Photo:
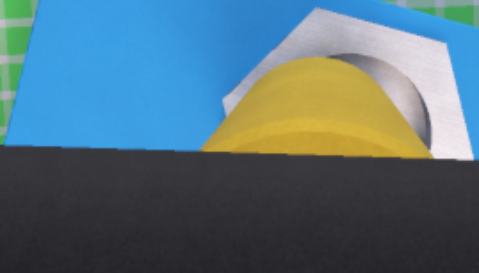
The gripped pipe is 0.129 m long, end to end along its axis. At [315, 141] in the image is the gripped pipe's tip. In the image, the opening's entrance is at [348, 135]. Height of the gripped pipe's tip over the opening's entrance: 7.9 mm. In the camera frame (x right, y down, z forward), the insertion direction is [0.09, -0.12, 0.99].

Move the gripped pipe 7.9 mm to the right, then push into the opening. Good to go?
Yes. It's already straight, so go ahead.
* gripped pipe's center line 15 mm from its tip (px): [315, 150]
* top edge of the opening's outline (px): [349, 53]
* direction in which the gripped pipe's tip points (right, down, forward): [0.09, -0.12, 0.99]
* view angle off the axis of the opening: 8°
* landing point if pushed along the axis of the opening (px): [315, 137]
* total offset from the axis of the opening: 7.9 mm
